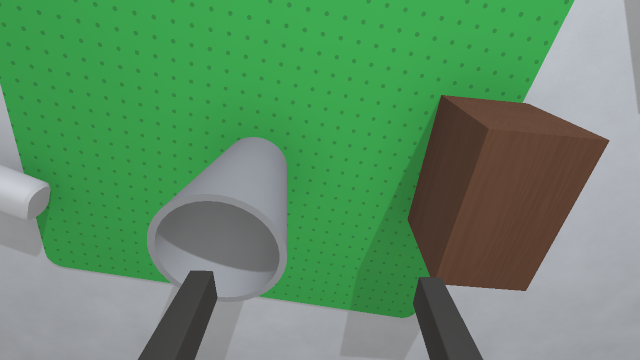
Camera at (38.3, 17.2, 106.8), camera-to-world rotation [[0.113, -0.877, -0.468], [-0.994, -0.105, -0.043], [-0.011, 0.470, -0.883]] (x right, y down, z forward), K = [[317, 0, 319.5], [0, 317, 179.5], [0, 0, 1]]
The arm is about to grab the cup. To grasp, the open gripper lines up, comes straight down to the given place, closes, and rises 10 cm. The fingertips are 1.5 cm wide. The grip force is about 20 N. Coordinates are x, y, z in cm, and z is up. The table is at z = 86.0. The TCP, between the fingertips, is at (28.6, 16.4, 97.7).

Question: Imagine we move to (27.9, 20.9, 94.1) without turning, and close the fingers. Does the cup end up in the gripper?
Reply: Yes.
